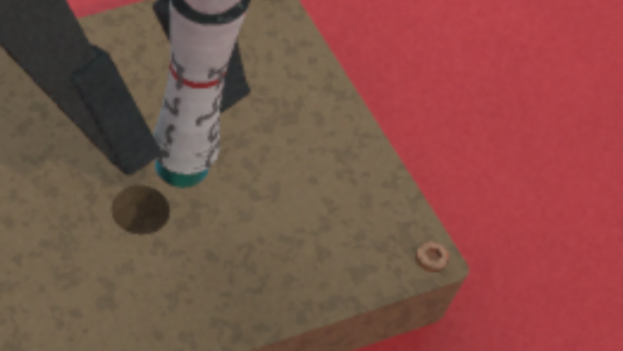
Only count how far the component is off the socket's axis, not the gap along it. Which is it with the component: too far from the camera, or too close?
Too far from the camera, 3.4 mm.

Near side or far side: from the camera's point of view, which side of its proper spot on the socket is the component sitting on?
Far side

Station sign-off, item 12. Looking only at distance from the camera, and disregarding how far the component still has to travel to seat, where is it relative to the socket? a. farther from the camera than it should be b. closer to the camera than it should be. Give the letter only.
a

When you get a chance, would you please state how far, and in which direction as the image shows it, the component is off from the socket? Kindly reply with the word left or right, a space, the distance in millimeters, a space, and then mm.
right 6.4 mm

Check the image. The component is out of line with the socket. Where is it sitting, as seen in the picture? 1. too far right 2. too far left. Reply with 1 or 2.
1

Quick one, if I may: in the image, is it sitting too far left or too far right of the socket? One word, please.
right
